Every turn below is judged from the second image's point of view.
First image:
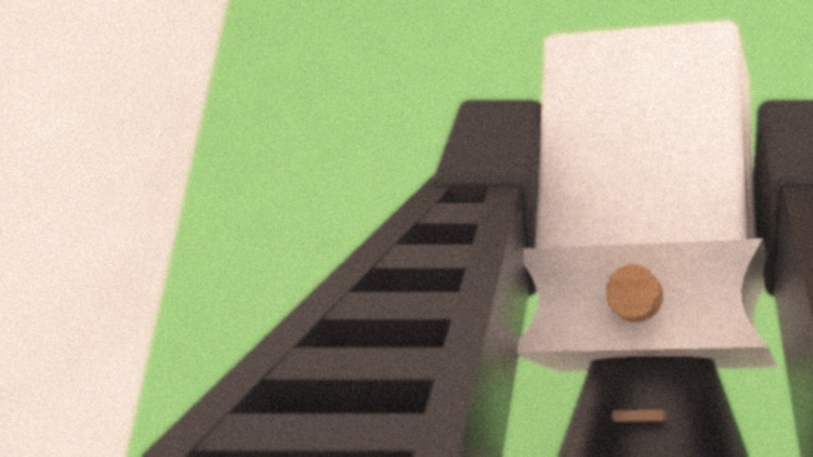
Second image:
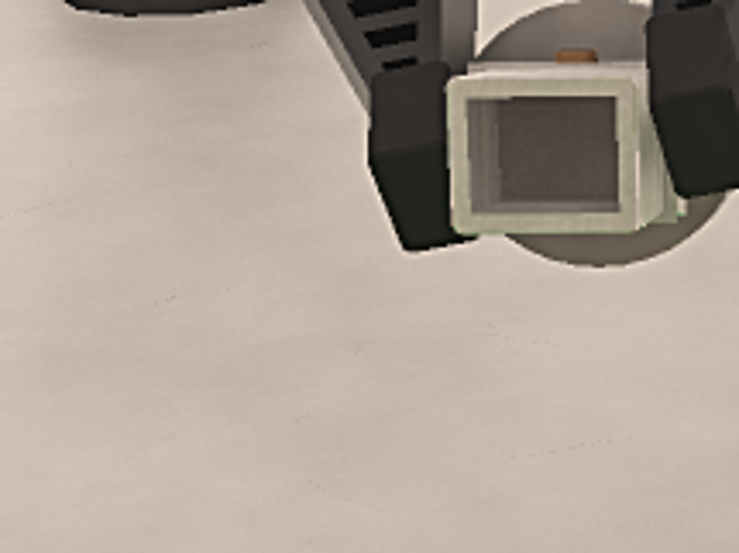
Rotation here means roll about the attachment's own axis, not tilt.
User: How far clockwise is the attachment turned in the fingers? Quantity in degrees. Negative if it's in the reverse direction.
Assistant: 10
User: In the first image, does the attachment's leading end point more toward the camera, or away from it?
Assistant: away
